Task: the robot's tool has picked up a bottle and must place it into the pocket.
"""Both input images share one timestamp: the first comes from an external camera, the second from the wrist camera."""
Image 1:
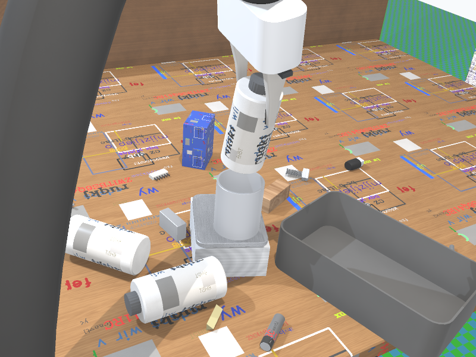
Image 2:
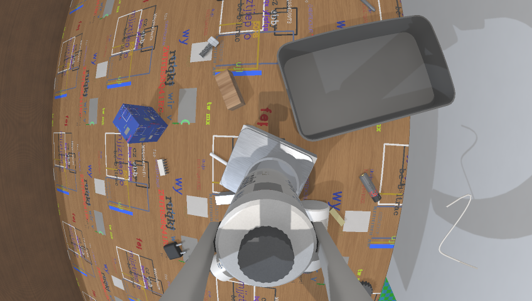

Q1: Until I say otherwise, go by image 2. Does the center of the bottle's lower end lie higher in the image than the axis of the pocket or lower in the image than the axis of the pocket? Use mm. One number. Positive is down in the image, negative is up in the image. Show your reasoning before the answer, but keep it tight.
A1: Leading end at [265, 195], pocket at [270, 185]
Gap along the axis ≈ 31.7 mm
Pushed straight in, it lands at [271, 188]
Its miss has a component of 2.2 px down in the image
Scale that way ≈ 0.89 px/mm
Offset = 2.2 / 0.89 = 2.5 mm
So: 2.5
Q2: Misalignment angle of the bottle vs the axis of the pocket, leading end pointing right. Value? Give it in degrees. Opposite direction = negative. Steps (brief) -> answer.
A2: Leading end at [265, 195]
50 mm back along its center line: [265, 212]
If it were straight, that would be at [252, 212]
The difference has a component of 12.9 px right
At about 1.3 px/mm, that's 12.9 / 1.3 = 9.9 mm
Its back end leans asin(9.9 / 50) = 11° that way, so its leading end points left
So: -11
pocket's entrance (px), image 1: [240, 180]
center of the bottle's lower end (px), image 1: [241, 160]
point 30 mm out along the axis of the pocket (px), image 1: [242, 160]
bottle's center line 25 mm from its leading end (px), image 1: [245, 144]
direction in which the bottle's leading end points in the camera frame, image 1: [-0.19, 0.72, 0.66]
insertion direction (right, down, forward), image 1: [-0.09, 0.84, 0.54]
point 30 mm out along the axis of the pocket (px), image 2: [265, 192]
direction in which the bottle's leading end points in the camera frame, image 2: [0.00, -0.07, 1.00]
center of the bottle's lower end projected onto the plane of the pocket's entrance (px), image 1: [239, 181]
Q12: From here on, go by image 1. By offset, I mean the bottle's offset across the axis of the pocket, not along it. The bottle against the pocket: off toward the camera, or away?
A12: toward the camera
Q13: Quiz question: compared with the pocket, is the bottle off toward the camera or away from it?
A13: Toward it
